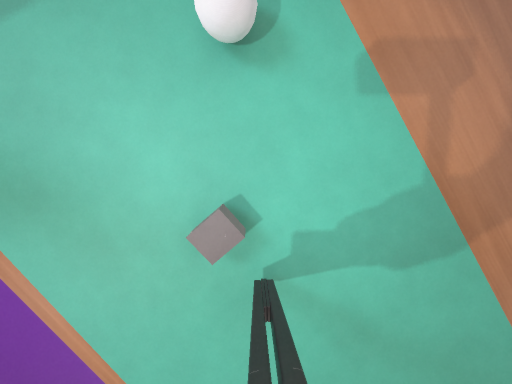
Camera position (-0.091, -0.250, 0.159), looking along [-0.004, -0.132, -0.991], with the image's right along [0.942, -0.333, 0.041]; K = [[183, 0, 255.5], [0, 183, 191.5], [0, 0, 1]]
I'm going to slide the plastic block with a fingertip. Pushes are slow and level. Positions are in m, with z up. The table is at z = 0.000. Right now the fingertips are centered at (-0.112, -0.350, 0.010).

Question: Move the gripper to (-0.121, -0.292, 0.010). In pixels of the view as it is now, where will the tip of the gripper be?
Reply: (231, 227)

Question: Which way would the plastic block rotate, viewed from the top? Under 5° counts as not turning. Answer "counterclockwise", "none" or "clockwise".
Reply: counterclockwise

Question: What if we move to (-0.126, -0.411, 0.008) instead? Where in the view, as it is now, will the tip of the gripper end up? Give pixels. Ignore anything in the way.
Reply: (270, 344)

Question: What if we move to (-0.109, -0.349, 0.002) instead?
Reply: (266, 276)
